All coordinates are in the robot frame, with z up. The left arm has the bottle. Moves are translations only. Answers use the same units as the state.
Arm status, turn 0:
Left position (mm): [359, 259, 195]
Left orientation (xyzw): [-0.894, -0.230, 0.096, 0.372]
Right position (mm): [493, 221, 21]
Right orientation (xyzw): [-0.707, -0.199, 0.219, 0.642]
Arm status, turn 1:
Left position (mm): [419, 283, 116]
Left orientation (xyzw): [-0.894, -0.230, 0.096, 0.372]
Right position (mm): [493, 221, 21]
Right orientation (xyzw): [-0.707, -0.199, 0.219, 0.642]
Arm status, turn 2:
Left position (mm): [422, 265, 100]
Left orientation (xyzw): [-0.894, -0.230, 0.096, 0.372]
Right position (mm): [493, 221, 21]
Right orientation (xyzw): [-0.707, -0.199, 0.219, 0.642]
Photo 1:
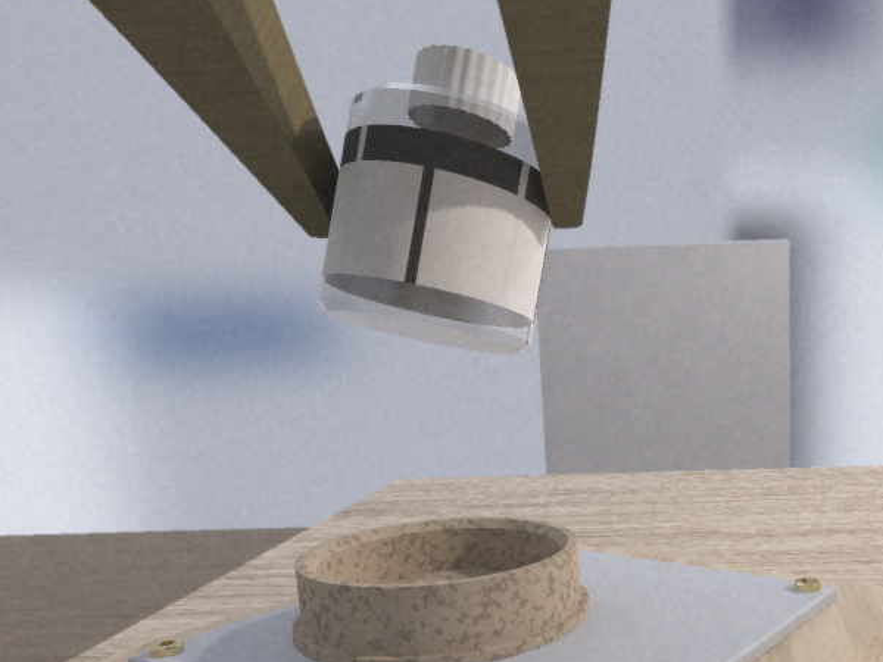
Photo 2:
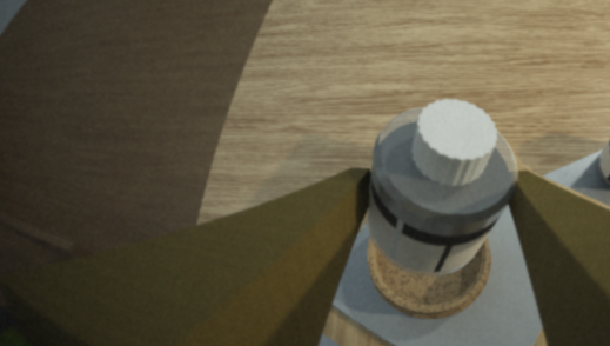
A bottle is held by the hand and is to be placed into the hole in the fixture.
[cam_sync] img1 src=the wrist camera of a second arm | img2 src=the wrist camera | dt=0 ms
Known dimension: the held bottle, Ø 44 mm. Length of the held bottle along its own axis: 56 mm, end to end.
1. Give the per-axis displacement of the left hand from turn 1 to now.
[3, -18, -16]
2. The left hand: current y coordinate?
265
